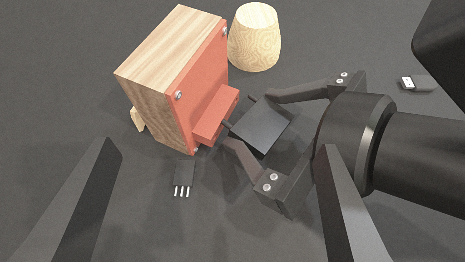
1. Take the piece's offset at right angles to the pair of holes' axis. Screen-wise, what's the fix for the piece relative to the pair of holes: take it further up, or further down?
Take it further down on the screen.
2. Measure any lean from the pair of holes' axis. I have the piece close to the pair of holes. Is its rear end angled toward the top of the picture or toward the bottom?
Bottom
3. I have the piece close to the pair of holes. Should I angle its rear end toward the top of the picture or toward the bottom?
Top
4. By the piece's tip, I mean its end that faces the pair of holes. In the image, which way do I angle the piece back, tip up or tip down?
Tip down
